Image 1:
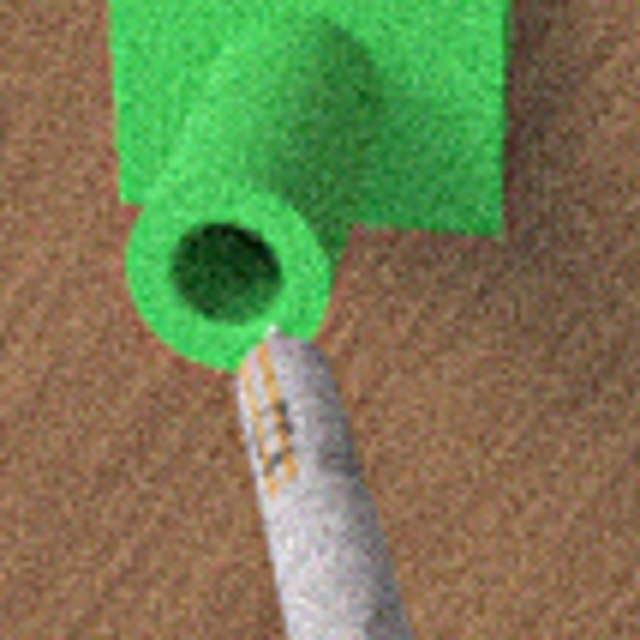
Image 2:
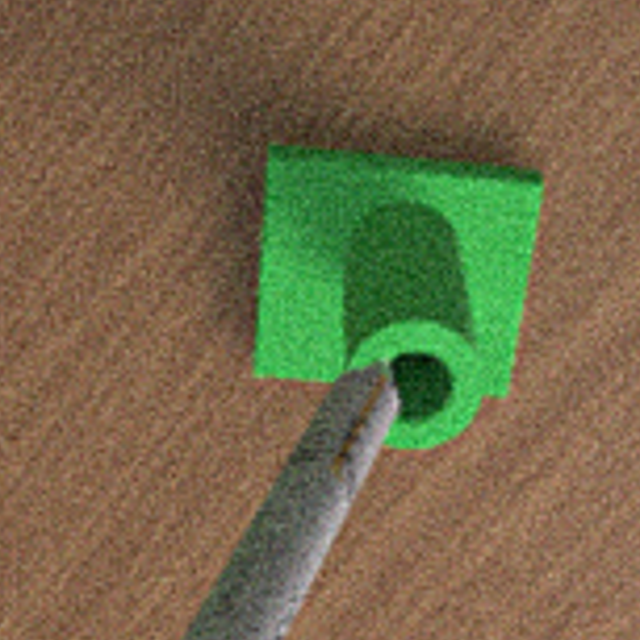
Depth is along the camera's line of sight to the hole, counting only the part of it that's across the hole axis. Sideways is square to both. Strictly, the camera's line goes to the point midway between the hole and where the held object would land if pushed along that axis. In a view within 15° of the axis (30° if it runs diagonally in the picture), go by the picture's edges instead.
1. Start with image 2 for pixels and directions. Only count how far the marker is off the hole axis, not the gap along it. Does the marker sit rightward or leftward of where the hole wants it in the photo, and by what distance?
Leftward, 4 mm
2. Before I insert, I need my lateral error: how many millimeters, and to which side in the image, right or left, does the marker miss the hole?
4 mm, left
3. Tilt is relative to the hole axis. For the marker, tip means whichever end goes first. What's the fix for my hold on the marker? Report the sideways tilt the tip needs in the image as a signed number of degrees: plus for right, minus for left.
-15°
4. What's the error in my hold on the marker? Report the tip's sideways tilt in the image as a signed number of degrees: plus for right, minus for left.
15°
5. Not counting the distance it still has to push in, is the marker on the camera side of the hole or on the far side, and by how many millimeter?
On the camera side, 6 mm.
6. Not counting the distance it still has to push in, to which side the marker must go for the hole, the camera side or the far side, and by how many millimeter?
To the far side, 6 mm.
